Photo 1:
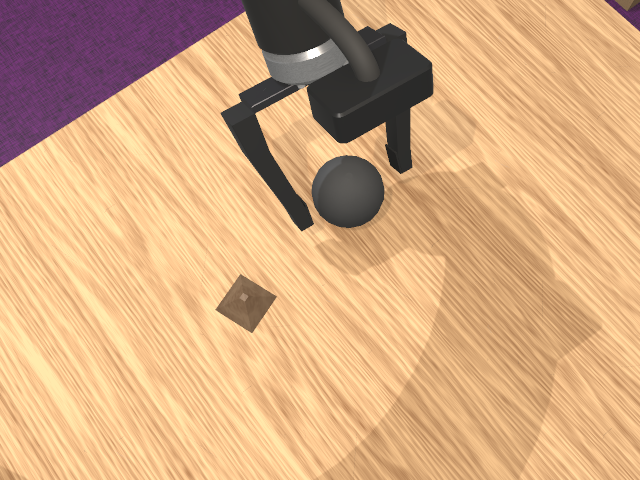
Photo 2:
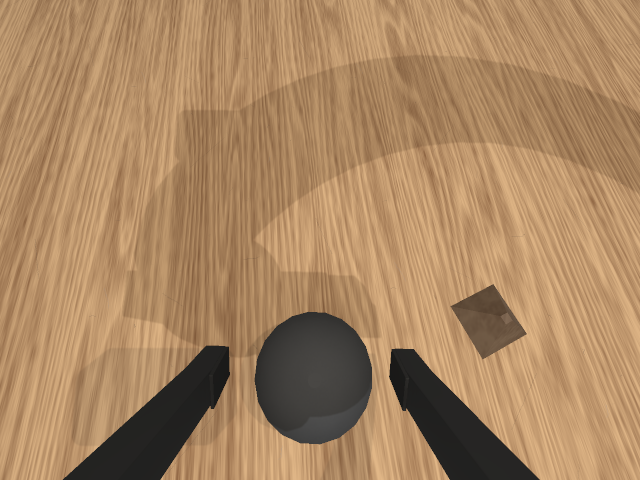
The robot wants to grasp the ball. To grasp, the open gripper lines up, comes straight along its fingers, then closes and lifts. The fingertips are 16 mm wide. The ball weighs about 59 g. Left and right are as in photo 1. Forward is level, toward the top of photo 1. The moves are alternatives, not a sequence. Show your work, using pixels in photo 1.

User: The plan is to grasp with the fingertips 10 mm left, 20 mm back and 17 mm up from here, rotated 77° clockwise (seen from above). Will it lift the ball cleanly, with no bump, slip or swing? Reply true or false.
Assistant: Open fingertips: (304, 175) and (379, 244)
Their height above the table: 47 mm
Way in: clear.
The fingers overlap it by 15 mm from their tips.
They meet a corner or a slope.
That's too steep for friction to hold.
Answer: false

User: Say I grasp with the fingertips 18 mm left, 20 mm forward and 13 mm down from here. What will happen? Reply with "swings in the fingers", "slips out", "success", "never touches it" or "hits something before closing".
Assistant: Open fingertips: (287, 202) and (371, 155)
Their height above the table: 17 mm
Way in: clear.
The fingers overlap it by 23 mm from their tips.
They meet a corner or a slope.
That's too steep for friction to hold.
Answer: slips out
